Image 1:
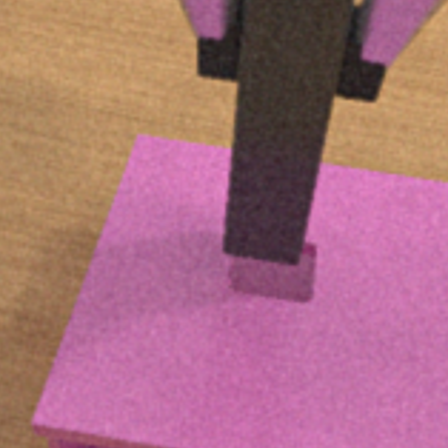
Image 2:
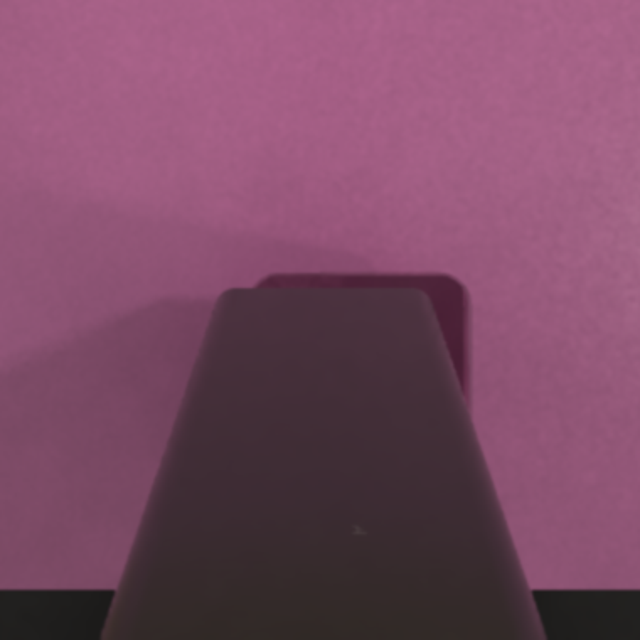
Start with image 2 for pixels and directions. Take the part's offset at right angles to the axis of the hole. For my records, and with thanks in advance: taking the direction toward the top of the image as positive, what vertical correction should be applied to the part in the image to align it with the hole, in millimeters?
-1.9 mm

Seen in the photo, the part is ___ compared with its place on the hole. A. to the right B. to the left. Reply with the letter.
B

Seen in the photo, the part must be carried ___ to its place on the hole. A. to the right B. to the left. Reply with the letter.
A

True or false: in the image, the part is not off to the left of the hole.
False

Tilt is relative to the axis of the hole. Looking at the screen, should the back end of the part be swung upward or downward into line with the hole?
upward
